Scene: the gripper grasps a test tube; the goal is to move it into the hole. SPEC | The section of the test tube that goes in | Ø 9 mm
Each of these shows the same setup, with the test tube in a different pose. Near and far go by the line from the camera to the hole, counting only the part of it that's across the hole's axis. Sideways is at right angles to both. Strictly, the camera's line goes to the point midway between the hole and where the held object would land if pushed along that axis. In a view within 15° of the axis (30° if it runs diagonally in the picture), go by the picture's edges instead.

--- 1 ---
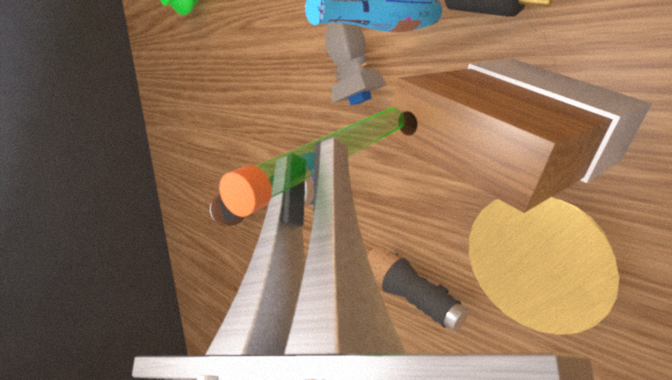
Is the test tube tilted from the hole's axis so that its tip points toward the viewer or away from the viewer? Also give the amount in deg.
away, 15.1 degrees
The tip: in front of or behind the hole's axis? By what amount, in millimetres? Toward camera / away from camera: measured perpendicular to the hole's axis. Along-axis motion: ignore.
0 mm
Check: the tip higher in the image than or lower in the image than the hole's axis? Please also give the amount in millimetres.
higher, 3 mm
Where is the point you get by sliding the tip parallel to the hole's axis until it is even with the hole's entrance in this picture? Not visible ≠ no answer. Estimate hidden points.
[405, 116]

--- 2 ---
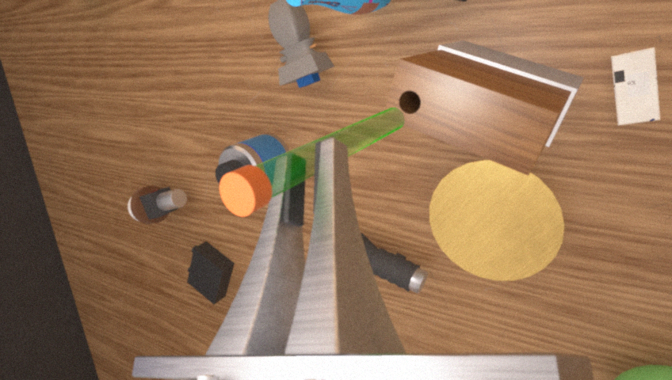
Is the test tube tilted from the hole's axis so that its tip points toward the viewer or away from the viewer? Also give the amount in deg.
0.0 degrees
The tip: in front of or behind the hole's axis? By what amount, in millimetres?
0 mm
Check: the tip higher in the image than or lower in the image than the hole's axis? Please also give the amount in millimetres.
lower, 3 mm
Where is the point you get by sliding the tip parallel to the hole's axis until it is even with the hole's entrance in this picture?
[413, 109]

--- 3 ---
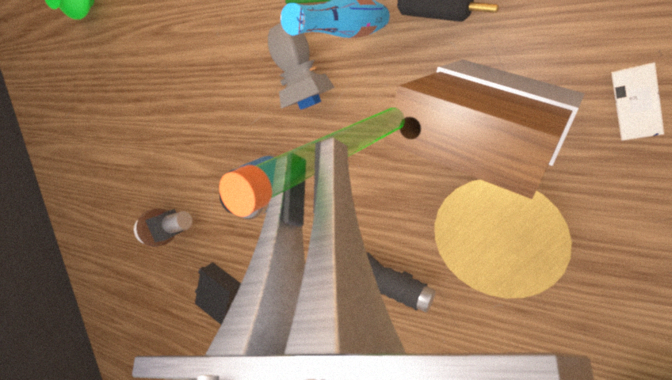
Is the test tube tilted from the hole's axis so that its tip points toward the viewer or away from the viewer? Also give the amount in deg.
0.0 degrees
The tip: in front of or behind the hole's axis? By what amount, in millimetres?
in front, 4 mm
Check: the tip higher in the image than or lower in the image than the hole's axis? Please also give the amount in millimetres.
higher, 6 mm
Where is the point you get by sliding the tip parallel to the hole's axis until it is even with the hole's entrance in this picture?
[410, 111]

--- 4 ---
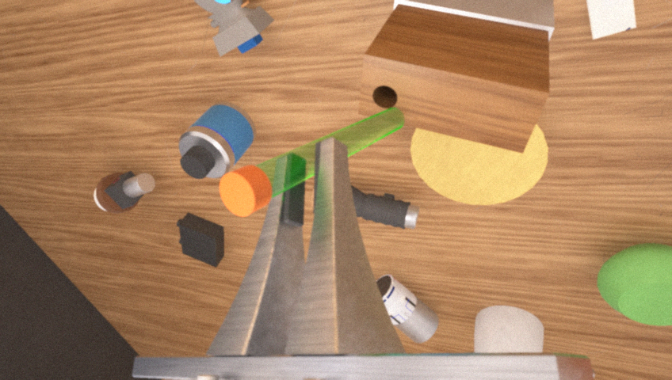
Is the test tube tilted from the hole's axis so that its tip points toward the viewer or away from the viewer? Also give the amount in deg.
away, 13.3 degrees
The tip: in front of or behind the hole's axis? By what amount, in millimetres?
behind, 5 mm
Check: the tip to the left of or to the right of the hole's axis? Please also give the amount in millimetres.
right, 7 mm
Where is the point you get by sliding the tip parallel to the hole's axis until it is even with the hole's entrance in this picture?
[396, 115]

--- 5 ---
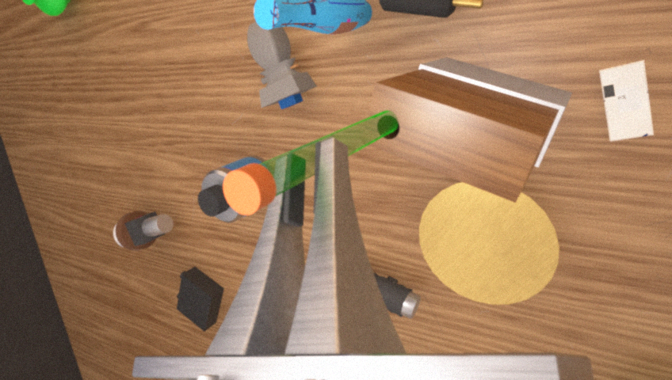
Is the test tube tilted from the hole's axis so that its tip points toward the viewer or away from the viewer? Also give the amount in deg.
away, 2.1 degrees
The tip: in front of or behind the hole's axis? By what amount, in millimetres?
in front, 2 mm
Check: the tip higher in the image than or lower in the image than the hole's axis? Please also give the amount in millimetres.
higher, 2 mm
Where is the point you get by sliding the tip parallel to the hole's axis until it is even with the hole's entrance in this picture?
[390, 120]

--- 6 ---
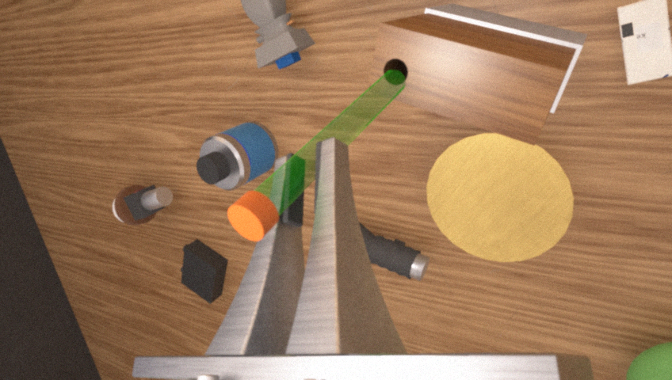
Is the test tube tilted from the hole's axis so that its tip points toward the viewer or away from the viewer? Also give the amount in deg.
toward, 6.4 degrees
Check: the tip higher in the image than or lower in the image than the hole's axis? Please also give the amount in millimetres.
lower, 3 mm
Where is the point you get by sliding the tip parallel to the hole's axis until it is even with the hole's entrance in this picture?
[397, 79]

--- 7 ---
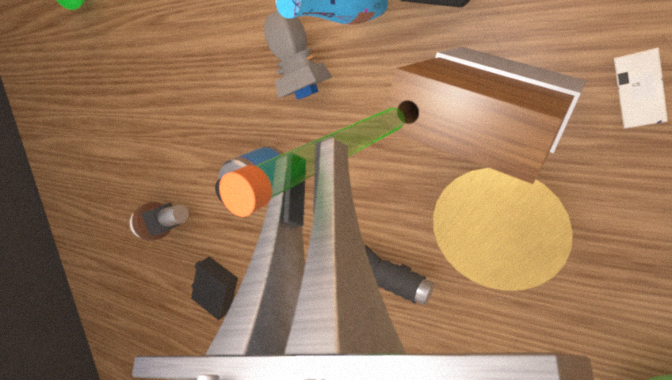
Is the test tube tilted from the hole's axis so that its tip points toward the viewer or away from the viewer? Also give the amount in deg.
0.0 degrees
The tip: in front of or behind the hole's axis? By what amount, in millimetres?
0 mm
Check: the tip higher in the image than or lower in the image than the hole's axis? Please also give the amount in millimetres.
0 mm
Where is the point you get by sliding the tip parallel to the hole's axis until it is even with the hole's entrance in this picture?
[407, 112]

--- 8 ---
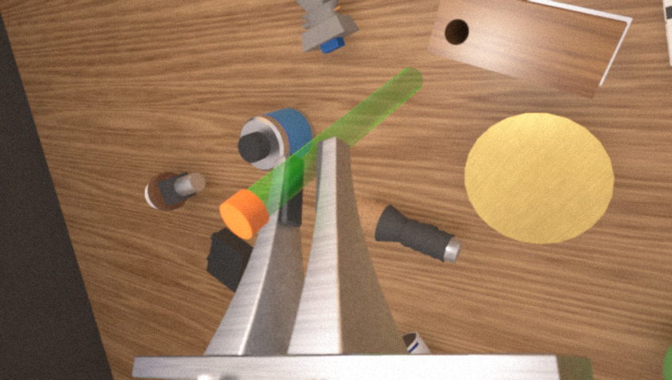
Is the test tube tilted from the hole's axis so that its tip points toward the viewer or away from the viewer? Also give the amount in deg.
toward, 10.7 degrees
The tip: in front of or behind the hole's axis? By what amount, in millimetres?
behind, 10 mm
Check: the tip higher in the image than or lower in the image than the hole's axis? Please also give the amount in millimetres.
lower, 13 mm
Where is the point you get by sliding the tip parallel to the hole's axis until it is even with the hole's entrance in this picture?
[439, 70]
